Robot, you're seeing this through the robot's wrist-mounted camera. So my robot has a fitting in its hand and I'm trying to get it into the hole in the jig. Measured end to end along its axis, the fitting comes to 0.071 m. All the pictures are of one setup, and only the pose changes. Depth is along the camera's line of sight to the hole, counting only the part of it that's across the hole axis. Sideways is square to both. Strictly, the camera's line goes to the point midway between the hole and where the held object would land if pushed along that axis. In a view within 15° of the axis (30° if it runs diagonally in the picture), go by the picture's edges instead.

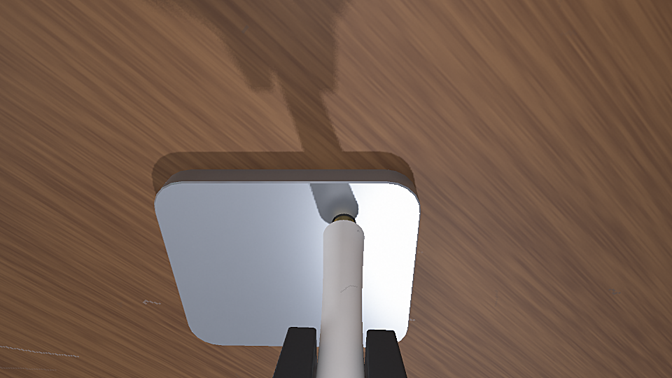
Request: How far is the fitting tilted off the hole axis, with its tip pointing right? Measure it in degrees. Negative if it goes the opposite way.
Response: 0
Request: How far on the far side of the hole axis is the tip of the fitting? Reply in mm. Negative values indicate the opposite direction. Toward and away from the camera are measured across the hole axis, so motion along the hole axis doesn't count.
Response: 0.0
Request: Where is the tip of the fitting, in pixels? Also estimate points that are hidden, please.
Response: (344, 224)
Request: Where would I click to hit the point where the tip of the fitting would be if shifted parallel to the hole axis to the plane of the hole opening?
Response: (344, 223)
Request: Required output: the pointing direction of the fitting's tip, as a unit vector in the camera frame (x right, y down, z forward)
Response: [0.03, -0.51, 0.86]

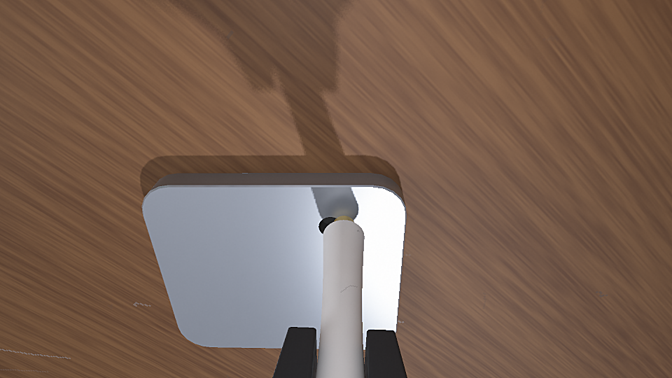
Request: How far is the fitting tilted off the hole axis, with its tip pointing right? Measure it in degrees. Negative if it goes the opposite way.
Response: 0
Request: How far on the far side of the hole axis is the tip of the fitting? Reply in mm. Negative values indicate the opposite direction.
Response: -1.4
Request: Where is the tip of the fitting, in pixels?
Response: (344, 224)
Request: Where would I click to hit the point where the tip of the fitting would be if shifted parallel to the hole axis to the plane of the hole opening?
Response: (344, 223)
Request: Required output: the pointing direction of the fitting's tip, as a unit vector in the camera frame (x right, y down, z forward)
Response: [0.03, -0.51, 0.86]

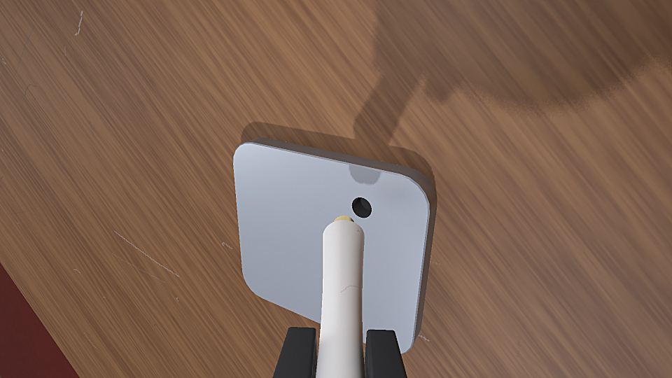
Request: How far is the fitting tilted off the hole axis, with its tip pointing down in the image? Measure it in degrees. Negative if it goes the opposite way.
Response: -26
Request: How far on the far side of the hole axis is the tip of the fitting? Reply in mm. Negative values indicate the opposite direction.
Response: -1.3
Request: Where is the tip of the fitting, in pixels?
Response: (344, 224)
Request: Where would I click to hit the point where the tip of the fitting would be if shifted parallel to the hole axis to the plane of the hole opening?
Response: (365, 206)
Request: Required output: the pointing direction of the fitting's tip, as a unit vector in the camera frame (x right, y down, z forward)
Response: [0.03, -0.51, 0.86]

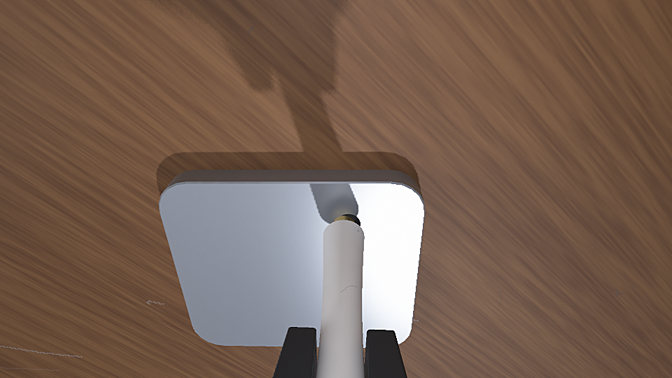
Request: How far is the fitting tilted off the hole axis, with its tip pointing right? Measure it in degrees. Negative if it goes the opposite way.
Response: 0
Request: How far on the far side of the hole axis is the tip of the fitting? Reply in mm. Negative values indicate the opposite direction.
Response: -0.1
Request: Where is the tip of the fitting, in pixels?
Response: (344, 224)
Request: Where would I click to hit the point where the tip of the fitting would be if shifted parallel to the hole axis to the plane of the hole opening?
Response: (344, 223)
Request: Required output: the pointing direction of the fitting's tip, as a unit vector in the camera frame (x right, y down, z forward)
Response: [0.03, -0.51, 0.86]

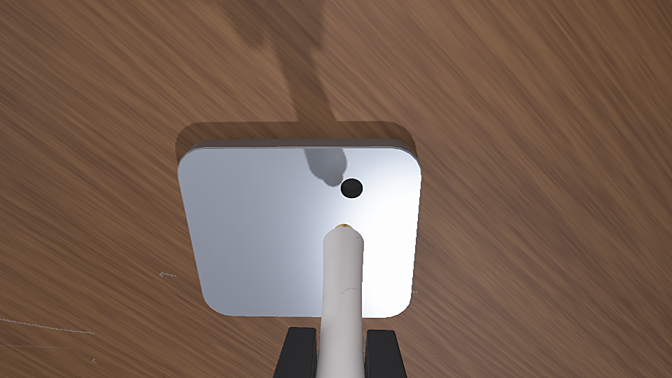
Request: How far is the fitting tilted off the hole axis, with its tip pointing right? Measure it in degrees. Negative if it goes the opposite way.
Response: 0
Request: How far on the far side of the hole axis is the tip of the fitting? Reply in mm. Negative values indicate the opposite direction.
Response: 7.4
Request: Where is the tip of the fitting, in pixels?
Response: (343, 232)
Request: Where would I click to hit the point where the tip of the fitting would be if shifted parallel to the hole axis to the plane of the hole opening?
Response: (344, 208)
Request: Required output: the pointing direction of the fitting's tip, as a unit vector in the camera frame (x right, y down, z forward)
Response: [0.03, -0.45, 0.89]

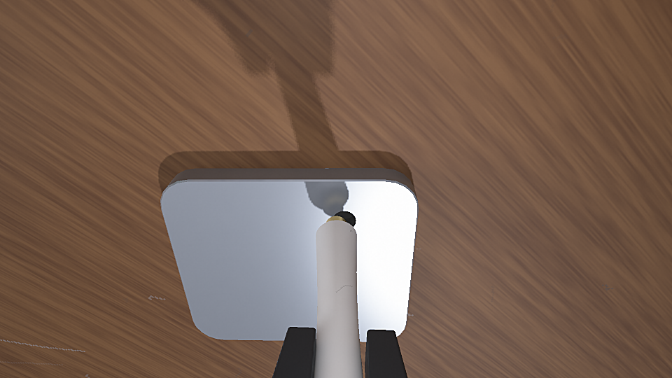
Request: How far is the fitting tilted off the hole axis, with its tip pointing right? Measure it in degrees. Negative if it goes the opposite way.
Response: -2
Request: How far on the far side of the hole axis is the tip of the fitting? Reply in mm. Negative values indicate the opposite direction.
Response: -1.3
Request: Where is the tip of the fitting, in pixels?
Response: (336, 224)
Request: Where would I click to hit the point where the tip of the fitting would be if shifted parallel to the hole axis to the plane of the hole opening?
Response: (336, 216)
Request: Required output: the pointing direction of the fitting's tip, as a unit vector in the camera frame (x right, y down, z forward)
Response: [-0.01, -0.51, 0.86]

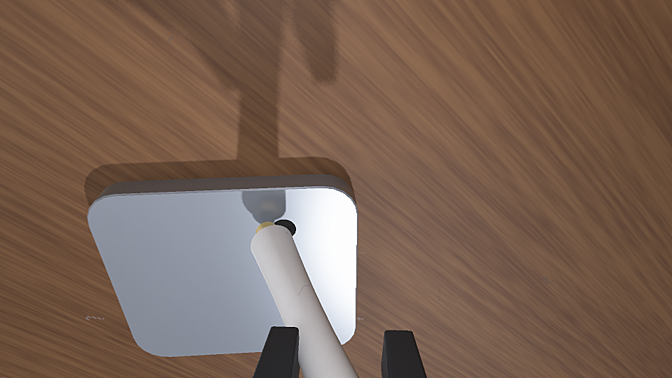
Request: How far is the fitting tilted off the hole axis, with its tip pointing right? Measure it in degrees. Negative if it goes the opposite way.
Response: -19
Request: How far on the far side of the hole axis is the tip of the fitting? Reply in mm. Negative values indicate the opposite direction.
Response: -1.2
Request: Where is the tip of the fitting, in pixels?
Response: (266, 230)
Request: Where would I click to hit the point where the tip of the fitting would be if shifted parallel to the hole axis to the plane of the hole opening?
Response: (267, 223)
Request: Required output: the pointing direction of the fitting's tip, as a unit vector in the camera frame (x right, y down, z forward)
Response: [-0.38, -0.47, 0.80]

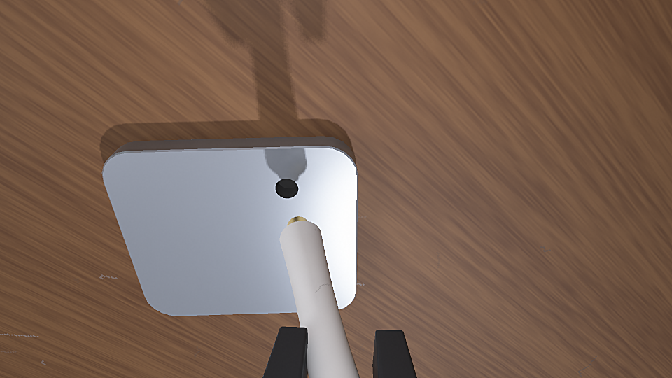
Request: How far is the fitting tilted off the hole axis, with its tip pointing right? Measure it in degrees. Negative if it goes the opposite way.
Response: -11
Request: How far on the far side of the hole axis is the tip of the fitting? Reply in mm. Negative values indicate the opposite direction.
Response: 4.2
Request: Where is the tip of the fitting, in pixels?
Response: (297, 224)
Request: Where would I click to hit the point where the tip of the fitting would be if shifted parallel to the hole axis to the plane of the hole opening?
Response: (300, 201)
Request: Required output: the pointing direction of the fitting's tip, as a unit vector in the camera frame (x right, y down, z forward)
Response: [-0.22, -0.51, 0.83]
